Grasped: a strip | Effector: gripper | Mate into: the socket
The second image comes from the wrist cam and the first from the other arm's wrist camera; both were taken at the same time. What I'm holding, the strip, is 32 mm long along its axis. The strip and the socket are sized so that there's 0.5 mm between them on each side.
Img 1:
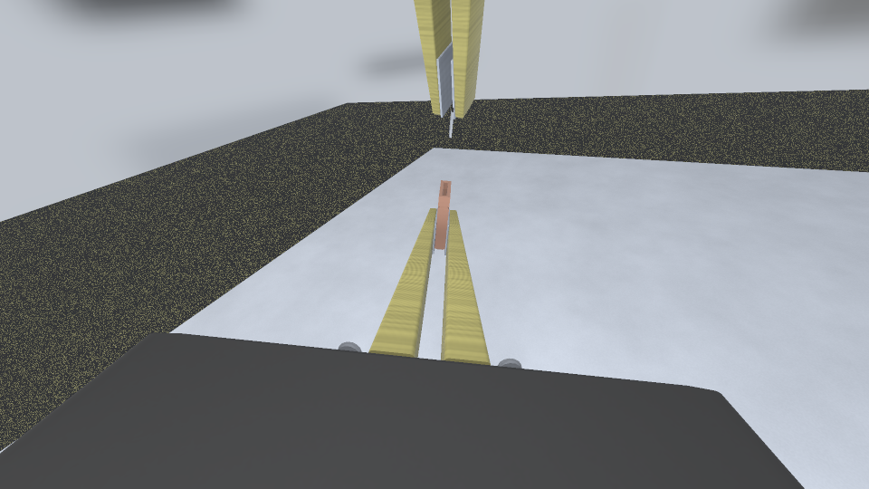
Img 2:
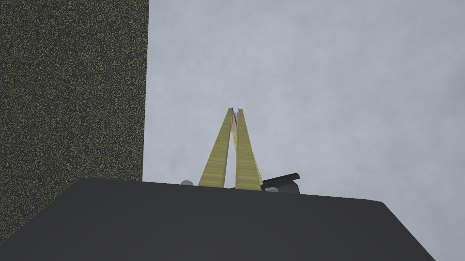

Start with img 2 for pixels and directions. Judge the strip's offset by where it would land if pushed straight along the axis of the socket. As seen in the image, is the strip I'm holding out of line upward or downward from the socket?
upward
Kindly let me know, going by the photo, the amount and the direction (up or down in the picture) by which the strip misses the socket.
Up, 3.4 mm
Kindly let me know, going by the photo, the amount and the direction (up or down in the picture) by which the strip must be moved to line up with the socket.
Down, 3.4 mm
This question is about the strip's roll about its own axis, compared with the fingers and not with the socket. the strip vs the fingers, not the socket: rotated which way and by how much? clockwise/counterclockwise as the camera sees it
counterclockwise, 20°
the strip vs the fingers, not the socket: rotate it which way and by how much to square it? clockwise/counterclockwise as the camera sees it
clockwise, 20°
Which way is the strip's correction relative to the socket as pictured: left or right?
Right
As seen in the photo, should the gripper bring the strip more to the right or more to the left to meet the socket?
It should bring it more to the right.
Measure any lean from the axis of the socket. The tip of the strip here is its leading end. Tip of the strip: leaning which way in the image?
Right
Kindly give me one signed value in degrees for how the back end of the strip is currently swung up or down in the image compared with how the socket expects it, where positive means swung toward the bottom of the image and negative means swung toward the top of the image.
-6°
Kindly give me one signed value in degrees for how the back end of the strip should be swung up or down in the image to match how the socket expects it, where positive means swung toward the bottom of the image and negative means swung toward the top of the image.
+6°
